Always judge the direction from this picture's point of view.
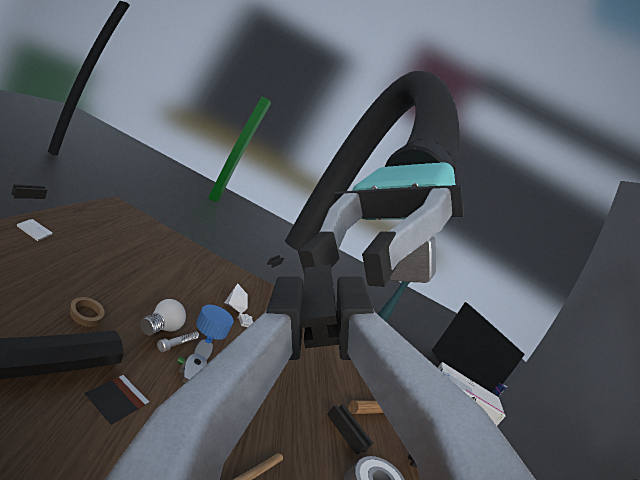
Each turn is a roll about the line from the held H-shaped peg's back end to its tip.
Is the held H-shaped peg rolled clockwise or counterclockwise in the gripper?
Counterclockwise
